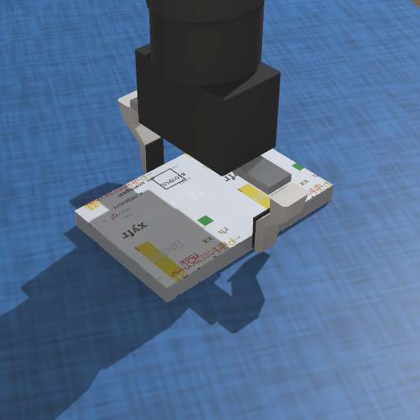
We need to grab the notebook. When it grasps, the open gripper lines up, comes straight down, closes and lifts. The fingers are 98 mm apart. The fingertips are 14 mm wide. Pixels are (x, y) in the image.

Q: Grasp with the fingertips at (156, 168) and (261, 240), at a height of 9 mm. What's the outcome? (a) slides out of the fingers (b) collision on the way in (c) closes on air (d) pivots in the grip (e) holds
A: e
